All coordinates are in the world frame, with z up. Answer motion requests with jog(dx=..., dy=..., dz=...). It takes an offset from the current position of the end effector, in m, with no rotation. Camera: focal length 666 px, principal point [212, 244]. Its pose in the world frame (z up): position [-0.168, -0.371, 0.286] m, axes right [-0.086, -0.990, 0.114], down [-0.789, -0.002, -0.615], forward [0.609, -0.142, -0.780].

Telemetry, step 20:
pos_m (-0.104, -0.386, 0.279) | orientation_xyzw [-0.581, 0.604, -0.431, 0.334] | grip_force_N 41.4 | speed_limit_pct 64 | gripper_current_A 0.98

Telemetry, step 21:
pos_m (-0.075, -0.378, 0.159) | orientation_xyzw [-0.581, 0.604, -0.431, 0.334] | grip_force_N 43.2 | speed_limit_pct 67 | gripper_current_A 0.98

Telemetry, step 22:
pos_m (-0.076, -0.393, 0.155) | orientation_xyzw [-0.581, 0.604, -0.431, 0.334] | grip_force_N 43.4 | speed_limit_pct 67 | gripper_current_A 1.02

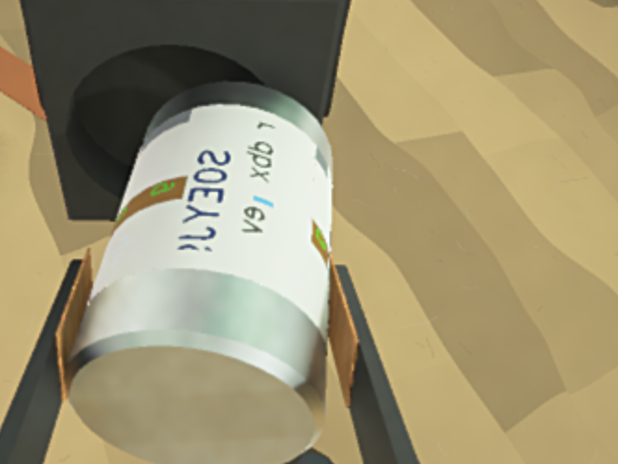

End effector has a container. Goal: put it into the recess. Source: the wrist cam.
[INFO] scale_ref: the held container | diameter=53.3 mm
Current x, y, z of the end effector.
(-0.076, -0.393, 0.155)
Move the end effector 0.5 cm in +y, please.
jog(dx=0.000, dy=0.005, dz=0.000)
